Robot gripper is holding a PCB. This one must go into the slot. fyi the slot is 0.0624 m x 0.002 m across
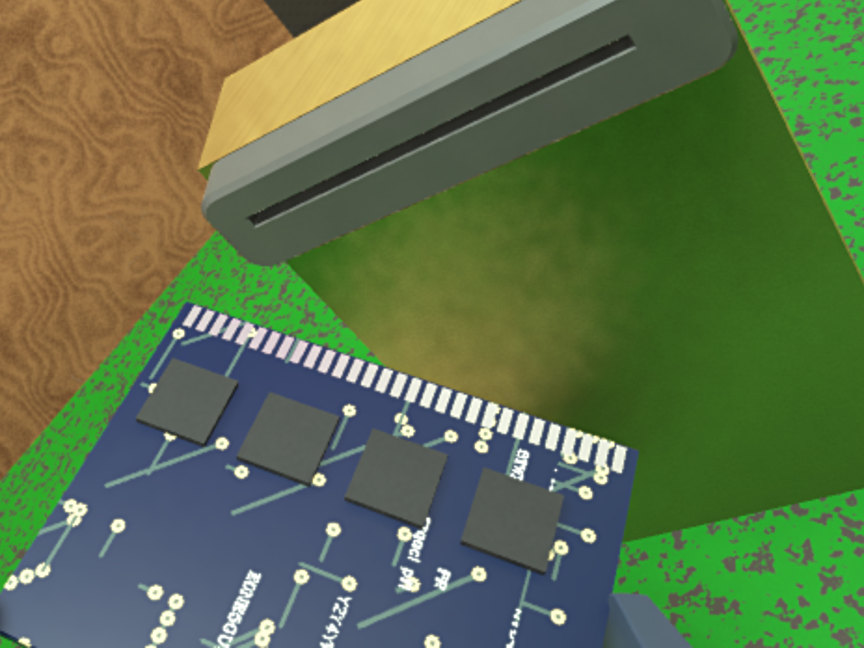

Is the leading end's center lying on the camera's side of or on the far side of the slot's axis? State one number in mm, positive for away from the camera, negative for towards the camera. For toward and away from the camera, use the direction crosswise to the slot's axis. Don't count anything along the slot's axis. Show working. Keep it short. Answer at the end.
Leading end at x=396, y=373, slot at x=420, y=141
Gap along the axis ≈ 29.0 mm
Pushed straight in, it lands at x=403, y=224
Its miss has a component of 83.0 px away from the camera
Scale that way ≈ 5.13 px/mm
Offset = 83.0 / 5.13 = 16.2 mm
Answer: +16.2
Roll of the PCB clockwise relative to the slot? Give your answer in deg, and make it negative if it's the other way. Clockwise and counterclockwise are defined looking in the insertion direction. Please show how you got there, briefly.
Across its leading end, its midline runs from x=194, y=306 to x=628, y=450
Matched to the slot, that would run from x=238, y=389 to x=612, y=350
So it's rolled about 36° clockwise
Answer: +36
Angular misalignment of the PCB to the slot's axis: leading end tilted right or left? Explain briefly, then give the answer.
Leading end at x=396, y=373
30 mm back along its center line: x=310, y=582
If it were straight, that would be at x=387, y=593
The difference has a component of 78.3 px left
At about 9.13 px/mm, that's 78.3 / 9.13 = 8.6 mm
Its tail end leans asin(8.6 / 30) = 17° that way, so its leading end points right
Answer: right
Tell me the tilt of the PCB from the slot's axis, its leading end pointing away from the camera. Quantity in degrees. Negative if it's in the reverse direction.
-3
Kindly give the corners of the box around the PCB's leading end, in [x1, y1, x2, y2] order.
[193, 302, 630, 453]
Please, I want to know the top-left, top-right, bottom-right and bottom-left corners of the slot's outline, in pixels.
x=250, y=217, x=622, y=38, x=629, y=50, x=258, y=225
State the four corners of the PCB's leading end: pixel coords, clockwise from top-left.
x=193, y=302, x=630, y=446, x=627, y=453, x=194, y=309
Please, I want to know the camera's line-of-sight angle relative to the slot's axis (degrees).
38
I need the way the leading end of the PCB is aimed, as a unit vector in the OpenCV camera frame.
[0.39, -0.66, 0.65]
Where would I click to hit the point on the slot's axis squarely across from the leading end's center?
x=417, y=289
